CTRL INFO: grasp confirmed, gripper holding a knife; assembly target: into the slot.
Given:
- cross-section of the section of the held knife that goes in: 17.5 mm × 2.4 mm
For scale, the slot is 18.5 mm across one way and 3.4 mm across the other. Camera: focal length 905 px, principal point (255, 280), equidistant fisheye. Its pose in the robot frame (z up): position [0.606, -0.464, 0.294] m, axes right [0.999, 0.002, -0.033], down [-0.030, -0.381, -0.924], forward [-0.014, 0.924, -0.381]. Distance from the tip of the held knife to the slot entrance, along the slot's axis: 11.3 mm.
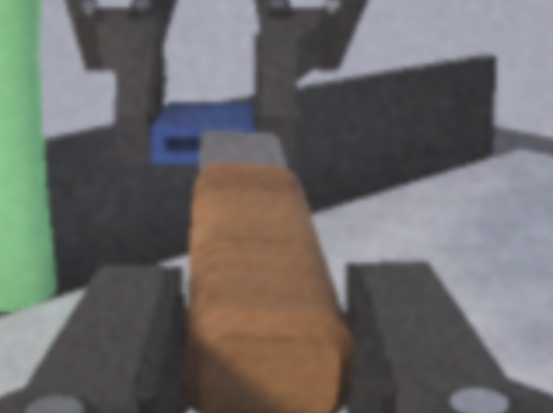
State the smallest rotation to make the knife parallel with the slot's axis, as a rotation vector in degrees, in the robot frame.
[-1, 0, -3]

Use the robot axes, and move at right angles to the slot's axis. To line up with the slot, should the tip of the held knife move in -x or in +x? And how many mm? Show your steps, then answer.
Move right ≈ -9.2 mm, along [1.00, 0.00, -0.03]
Move down in the image ≈ 5.2 mm, along [-0.03, -0.03, -1.00]
x: -9.2 × 1.0 + 5.2 × -0.03 = -9.4 mm
So: -x, 9.4 mm

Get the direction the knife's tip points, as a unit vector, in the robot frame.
[-0.05, 1.00, -0.01]

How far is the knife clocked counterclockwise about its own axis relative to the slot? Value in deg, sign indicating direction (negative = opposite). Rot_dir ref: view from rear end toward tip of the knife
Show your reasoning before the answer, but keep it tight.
Across its tip, its midline runs from (206, 132) to (270, 136)
Matched to the slot, that would run from (206, 134) to (270, 134)
So it's rolled about 4° clockwise
So: -4

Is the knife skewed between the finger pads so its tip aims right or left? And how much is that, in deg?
Left, 3°

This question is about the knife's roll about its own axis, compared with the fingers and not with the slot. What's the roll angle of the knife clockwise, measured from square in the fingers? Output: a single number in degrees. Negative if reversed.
5

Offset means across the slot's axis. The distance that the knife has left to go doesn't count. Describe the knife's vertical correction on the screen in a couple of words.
Move it down

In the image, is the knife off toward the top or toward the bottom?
Top

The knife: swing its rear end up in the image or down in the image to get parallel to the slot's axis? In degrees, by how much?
Up, 1°

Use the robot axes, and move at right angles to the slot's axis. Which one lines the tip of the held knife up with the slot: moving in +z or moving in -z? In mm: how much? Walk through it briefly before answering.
Move right ≈ -9.2 mm, along [1.00, 0.00, -0.03]
Move down in the image ≈ 5.2 mm, along [-0.03, -0.03, -1.00]
z: -9.2 × -0.03 + 5.2 × -1.0 = -4.9 mm
So: -z, 4.9 mm

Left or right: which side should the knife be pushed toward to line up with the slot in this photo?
left

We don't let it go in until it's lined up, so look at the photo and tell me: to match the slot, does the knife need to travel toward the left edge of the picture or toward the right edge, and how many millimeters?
Toward the left edge, 9.2 mm
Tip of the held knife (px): (238, 134)
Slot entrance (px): (202, 145)
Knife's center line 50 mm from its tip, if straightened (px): (232, 189)
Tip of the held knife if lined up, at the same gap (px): (199, 155)
